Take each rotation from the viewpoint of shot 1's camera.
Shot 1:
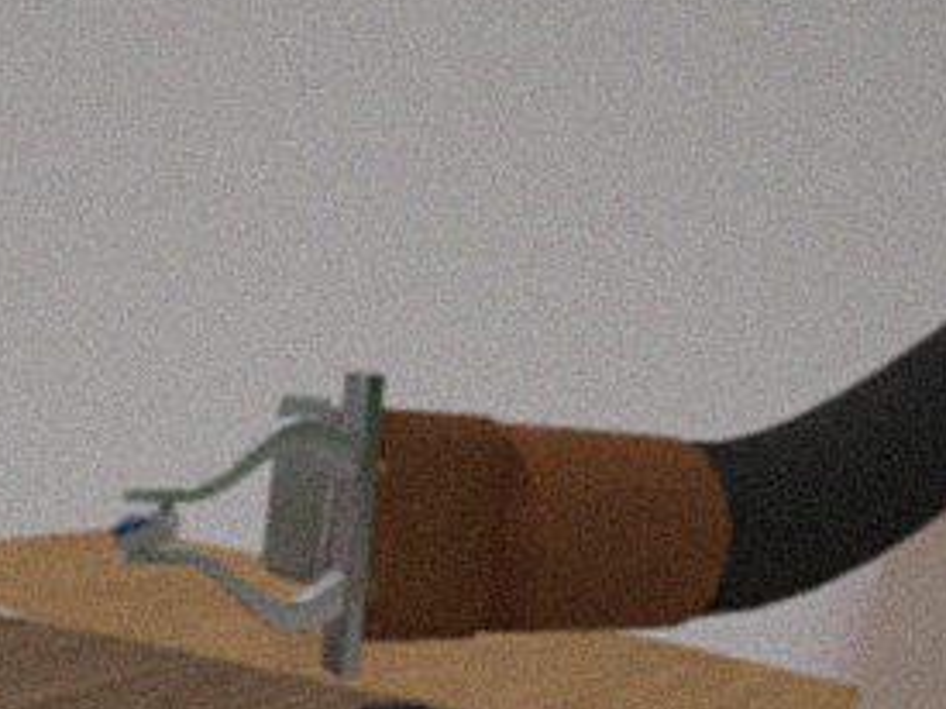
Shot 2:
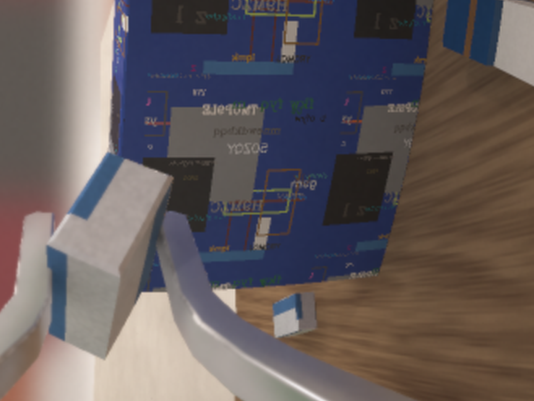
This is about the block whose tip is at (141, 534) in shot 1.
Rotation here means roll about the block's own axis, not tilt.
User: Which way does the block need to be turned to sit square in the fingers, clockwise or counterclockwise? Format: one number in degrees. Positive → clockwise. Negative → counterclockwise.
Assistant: 28
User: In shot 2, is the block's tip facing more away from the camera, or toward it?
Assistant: Away
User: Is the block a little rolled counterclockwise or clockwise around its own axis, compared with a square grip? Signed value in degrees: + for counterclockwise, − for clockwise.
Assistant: 28
